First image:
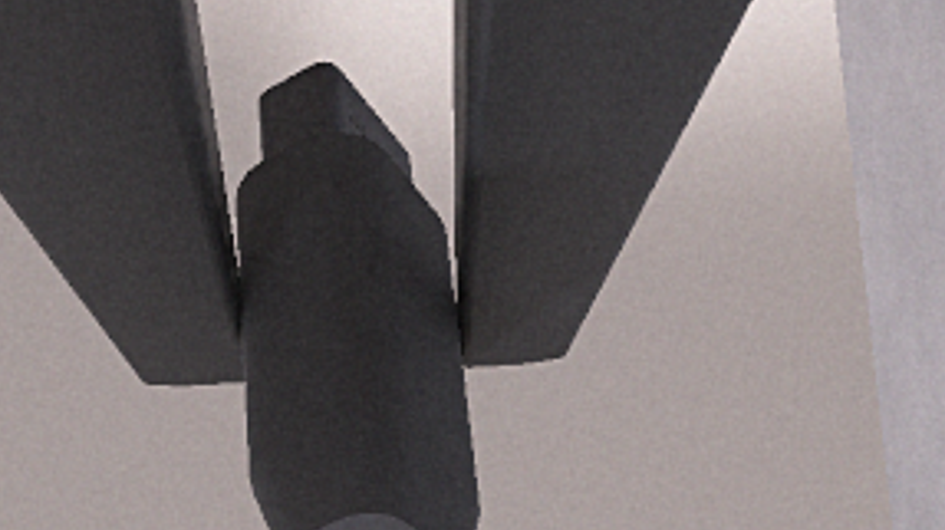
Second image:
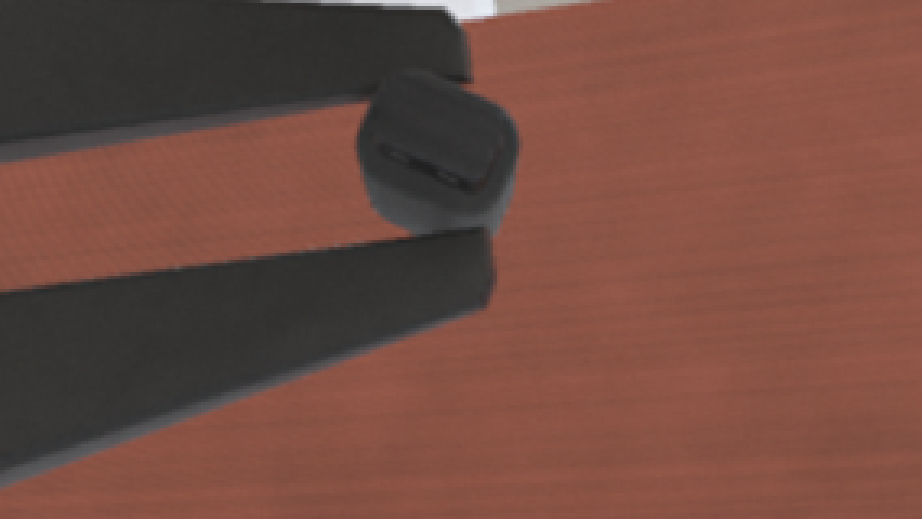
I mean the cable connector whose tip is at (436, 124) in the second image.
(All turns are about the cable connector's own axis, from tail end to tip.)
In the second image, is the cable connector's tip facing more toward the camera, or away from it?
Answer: Toward
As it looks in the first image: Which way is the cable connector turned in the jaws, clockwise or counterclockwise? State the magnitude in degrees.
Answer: 30.1° counterclockwise
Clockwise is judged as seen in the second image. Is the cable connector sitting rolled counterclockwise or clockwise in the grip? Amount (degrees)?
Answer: 30.1° clockwise
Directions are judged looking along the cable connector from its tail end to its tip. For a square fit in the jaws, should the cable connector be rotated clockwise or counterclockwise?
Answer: Clockwise
